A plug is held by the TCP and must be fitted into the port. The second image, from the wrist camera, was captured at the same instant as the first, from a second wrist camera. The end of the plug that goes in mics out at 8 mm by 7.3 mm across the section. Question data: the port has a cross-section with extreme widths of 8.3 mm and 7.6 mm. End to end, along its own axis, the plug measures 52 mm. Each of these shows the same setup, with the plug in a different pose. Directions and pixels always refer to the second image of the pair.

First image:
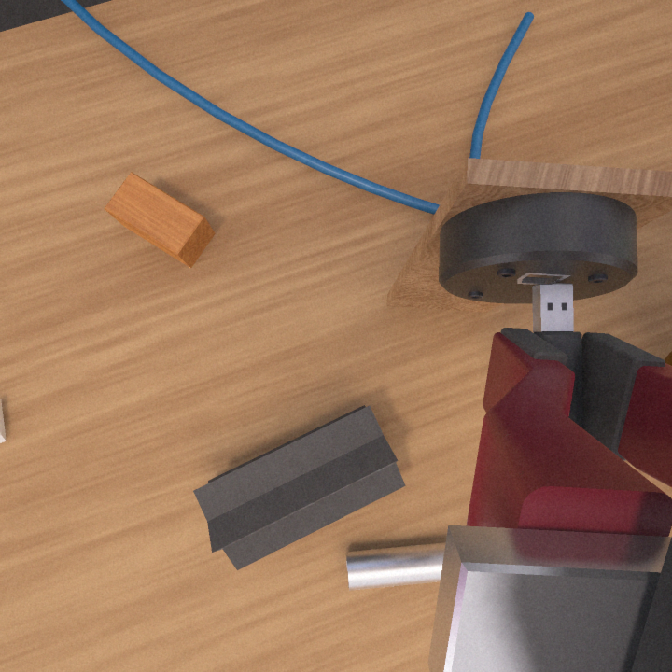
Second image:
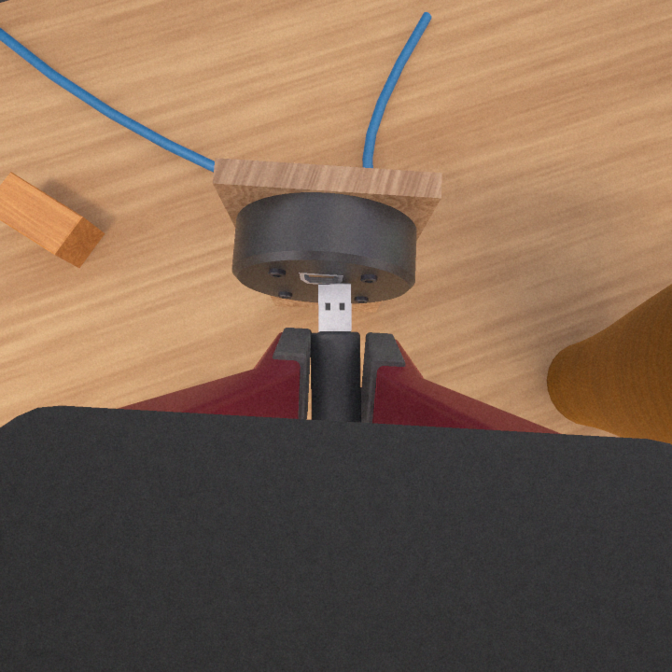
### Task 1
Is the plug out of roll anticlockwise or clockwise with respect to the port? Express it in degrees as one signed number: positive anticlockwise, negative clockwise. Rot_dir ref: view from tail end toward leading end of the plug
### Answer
0
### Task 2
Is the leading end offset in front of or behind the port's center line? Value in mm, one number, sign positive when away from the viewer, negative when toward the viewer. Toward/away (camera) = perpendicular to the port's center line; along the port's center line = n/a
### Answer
1.8
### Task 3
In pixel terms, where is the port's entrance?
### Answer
x=321, y=279
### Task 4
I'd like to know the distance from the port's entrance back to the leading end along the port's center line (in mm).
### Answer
0.8 mm

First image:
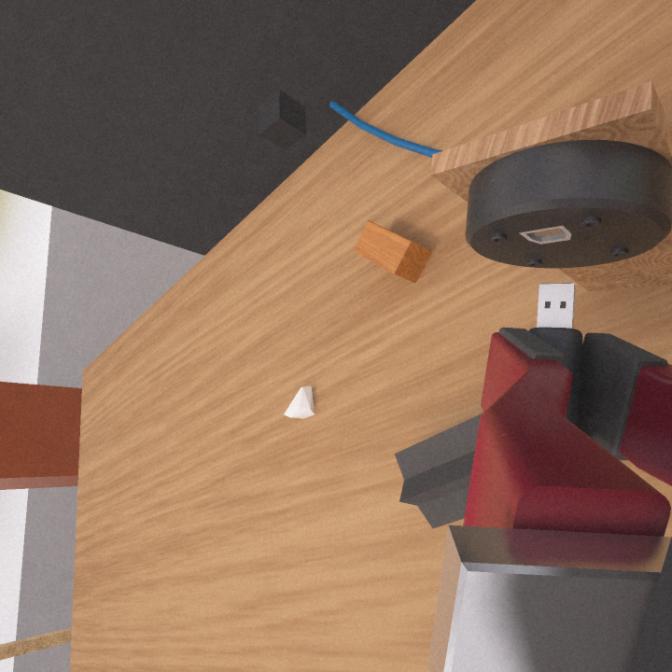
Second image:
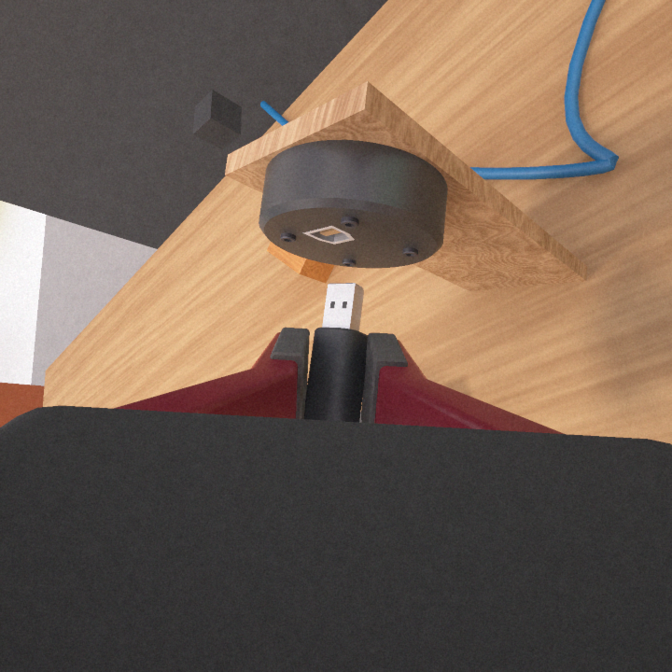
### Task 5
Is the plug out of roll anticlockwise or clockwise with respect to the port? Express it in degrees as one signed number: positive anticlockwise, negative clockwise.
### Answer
-14
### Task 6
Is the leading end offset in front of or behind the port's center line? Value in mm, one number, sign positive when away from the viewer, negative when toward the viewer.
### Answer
5.4
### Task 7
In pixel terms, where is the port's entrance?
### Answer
x=331, y=235
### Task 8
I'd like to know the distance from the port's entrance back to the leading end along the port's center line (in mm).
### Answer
11.2 mm

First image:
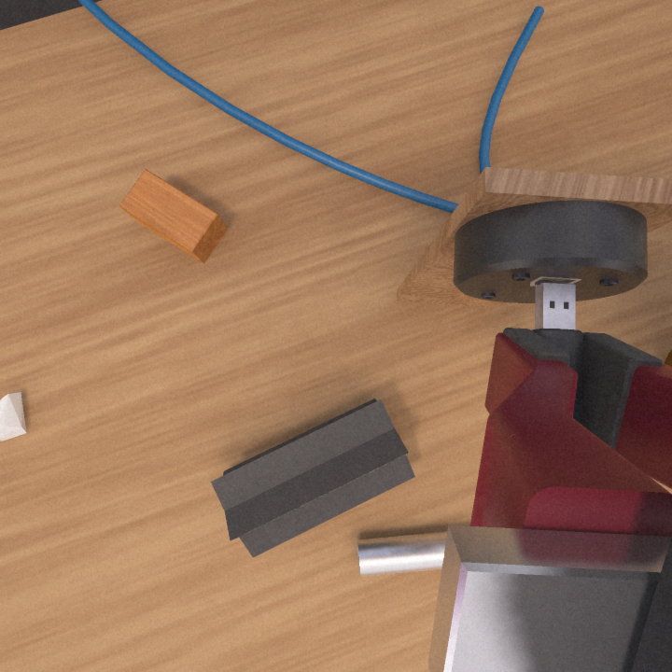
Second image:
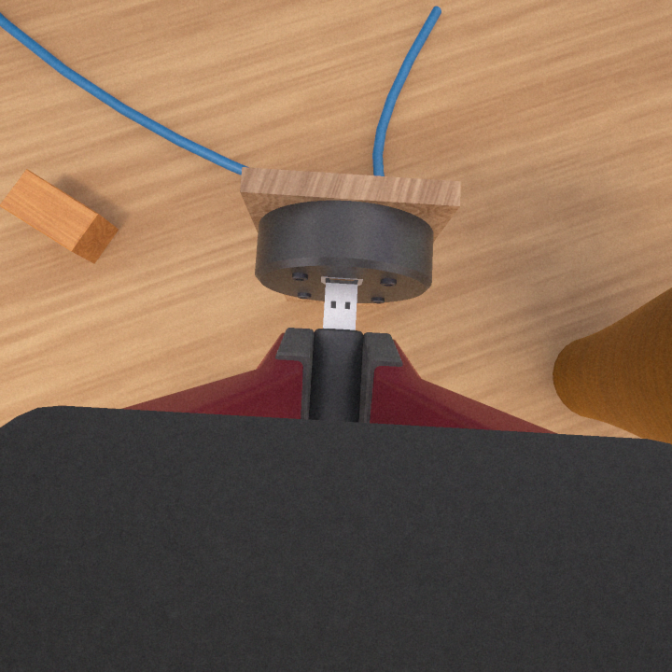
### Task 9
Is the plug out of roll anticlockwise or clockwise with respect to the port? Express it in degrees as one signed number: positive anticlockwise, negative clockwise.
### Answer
0
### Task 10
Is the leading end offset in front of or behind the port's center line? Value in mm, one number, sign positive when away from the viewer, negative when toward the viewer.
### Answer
0.0
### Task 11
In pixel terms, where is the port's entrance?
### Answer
x=341, y=282
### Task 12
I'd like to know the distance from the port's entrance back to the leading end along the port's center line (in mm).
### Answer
0.9 mm

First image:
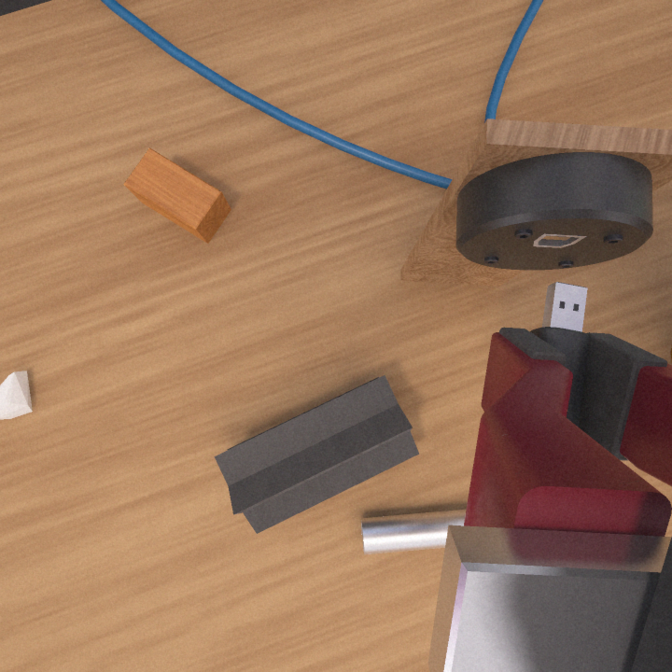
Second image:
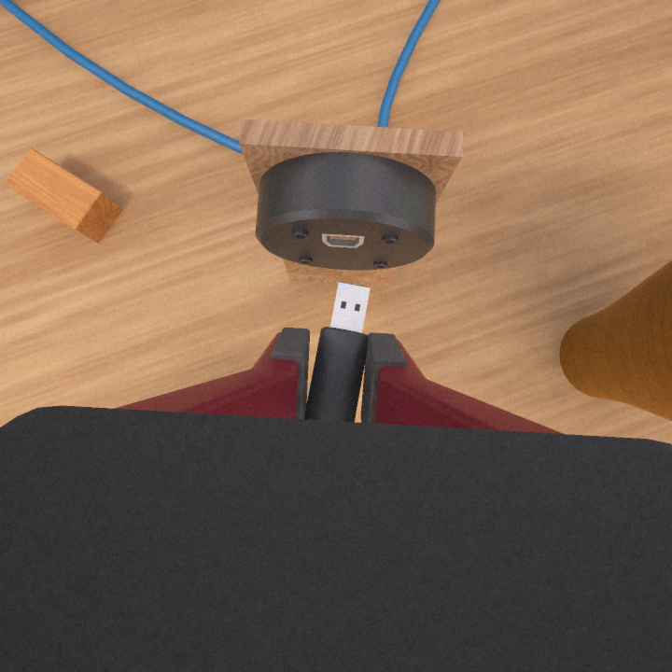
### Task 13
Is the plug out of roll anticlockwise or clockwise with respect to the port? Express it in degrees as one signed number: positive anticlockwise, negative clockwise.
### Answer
-1
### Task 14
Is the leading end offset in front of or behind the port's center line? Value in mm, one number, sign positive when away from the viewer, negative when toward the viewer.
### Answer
2.6
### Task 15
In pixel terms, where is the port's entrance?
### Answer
x=342, y=241
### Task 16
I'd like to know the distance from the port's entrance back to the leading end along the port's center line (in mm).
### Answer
11.2 mm

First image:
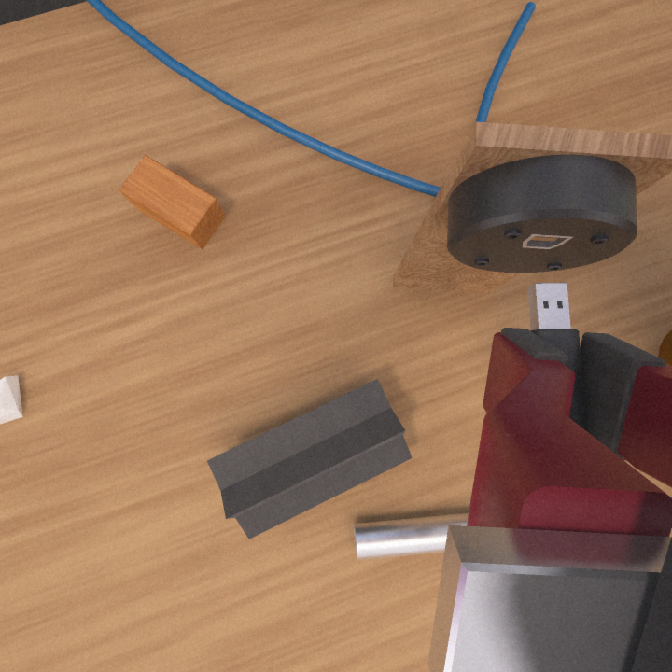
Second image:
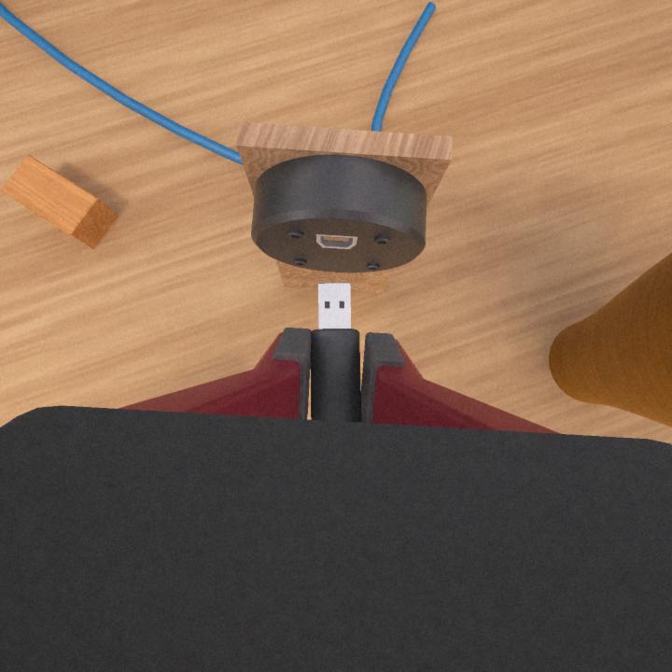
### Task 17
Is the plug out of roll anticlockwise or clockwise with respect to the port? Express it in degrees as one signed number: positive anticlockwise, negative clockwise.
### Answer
0
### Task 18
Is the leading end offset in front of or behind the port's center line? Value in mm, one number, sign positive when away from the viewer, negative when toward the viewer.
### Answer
0.0
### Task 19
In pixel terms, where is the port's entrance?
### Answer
x=336, y=242
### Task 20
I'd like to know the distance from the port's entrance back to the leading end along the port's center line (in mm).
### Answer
11.8 mm
